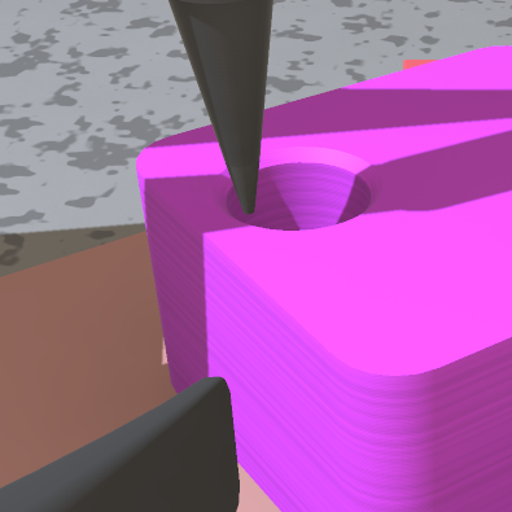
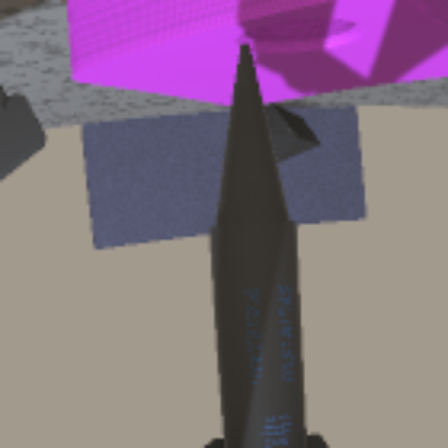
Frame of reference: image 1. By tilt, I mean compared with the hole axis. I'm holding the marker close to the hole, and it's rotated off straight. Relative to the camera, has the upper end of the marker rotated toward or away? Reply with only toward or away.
toward
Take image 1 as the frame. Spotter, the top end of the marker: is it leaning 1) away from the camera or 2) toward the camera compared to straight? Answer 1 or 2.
2
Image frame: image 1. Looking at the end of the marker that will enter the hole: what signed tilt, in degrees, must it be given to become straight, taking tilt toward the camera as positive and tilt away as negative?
3°
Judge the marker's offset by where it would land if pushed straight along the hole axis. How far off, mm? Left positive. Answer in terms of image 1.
7.8 mm
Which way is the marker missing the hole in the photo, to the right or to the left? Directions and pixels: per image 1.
It's missing it to the left.
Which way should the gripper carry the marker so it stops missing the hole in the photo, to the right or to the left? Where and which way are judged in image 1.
It should carry it to the right.
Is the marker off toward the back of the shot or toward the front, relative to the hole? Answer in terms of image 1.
Toward the front
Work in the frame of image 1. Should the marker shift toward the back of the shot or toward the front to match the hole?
Toward the back
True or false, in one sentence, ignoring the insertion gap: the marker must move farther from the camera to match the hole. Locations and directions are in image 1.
True, it must move farther from the camera.
